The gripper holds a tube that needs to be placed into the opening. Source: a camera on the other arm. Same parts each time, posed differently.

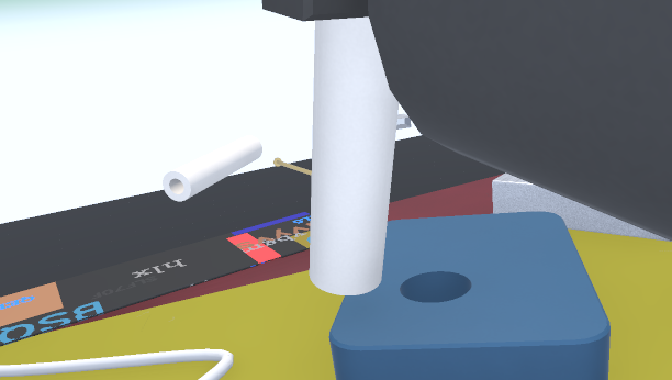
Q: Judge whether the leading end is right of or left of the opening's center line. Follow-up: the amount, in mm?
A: left, 25.5 mm
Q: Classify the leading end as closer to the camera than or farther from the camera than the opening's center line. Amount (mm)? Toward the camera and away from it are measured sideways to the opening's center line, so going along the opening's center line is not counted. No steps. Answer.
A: closer, 10.4 mm
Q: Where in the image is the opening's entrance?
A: (435, 286)
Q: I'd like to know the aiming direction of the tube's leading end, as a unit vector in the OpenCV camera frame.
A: [-0.09, 0.85, 0.52]

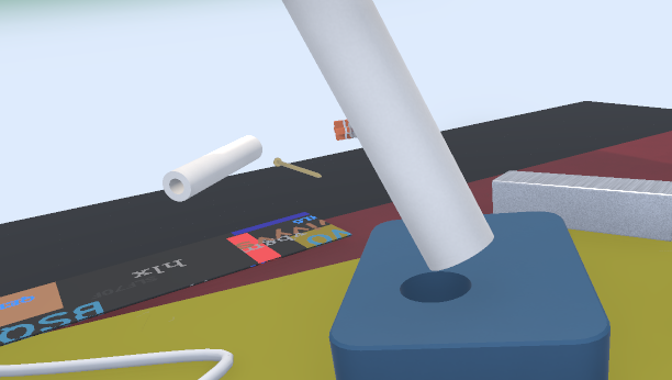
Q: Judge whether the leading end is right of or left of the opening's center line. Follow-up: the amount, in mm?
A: right, 8.1 mm
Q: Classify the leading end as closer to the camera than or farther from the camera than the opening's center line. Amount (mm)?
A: closer, 7.6 mm
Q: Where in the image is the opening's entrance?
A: (435, 286)
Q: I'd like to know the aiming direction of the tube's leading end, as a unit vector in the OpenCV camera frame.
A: [0.48, 0.85, 0.21]

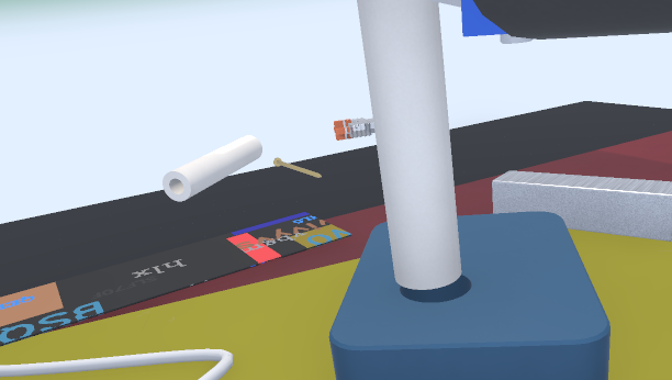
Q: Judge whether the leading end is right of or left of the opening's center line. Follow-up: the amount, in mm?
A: left, 1.9 mm
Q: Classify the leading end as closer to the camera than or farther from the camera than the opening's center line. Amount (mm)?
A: farther, 1.6 mm
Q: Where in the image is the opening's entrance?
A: (435, 286)
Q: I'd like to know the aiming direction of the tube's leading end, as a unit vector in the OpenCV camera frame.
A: [0.13, 0.90, 0.41]

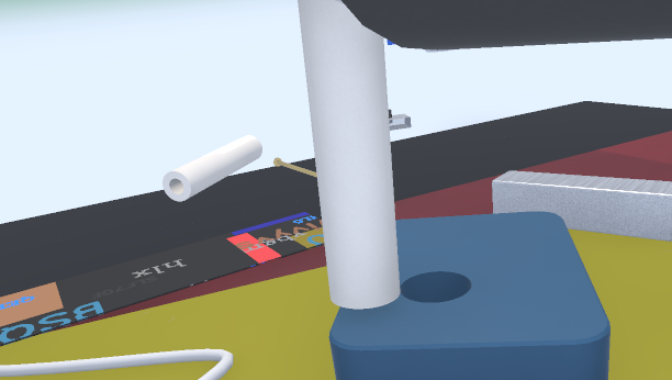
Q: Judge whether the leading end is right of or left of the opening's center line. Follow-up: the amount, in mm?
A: left, 20.8 mm
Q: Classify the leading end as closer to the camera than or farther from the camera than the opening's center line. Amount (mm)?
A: closer, 7.9 mm
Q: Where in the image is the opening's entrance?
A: (435, 286)
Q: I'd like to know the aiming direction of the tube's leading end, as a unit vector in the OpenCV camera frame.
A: [0.07, 0.93, 0.35]

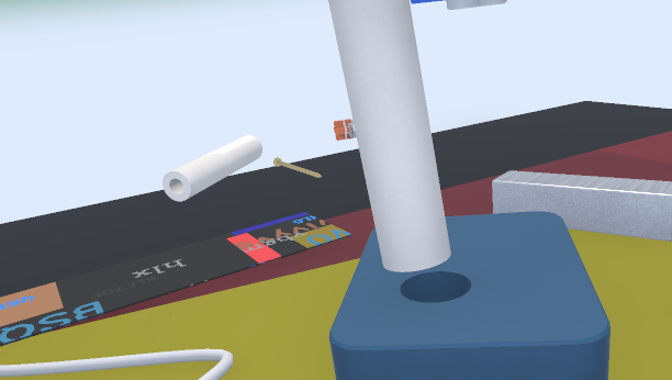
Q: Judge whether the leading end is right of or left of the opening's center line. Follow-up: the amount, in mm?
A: left, 4.7 mm
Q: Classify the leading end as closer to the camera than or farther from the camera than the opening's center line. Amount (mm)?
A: closer, 1.9 mm
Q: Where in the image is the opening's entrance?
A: (435, 286)
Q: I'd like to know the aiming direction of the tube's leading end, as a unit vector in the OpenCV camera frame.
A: [0.19, 0.92, 0.33]

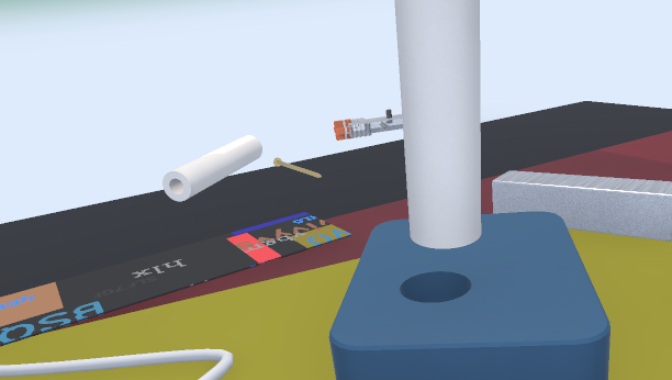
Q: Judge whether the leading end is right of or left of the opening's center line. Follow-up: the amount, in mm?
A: right, 4.1 mm
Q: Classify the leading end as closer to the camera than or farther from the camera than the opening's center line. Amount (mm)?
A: closer, 3.4 mm
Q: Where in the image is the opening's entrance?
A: (435, 286)
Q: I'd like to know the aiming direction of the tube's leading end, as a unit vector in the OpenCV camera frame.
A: [0.08, 0.89, 0.46]

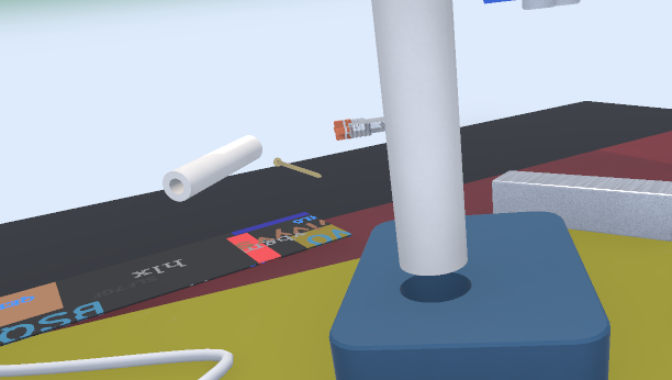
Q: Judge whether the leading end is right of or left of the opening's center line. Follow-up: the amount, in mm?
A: 0.0 mm
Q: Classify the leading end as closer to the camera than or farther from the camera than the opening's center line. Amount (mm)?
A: 0.0 mm
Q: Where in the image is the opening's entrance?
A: (435, 286)
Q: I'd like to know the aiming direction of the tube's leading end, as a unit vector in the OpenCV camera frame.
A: [0.11, 0.92, 0.39]

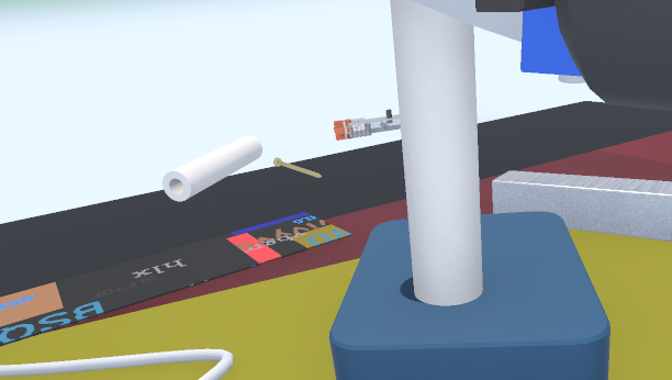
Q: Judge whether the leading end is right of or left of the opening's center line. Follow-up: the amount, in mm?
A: right, 3.7 mm
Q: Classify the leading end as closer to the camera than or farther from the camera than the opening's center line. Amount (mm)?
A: closer, 4.2 mm
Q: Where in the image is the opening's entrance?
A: (435, 286)
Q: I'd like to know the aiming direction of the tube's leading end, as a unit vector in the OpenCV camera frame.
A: [0.09, 0.92, 0.38]
